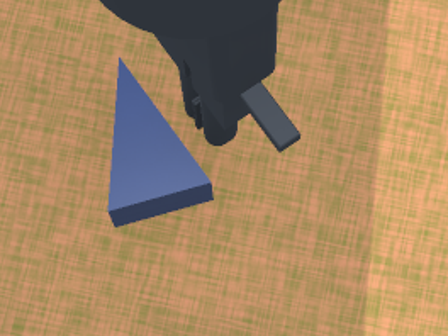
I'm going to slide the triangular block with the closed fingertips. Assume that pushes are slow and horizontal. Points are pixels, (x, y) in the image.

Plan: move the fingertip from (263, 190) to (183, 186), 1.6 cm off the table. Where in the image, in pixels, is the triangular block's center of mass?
(148, 159)

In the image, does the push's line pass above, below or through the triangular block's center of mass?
Below it

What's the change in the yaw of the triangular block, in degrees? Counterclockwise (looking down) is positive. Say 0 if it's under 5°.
-26
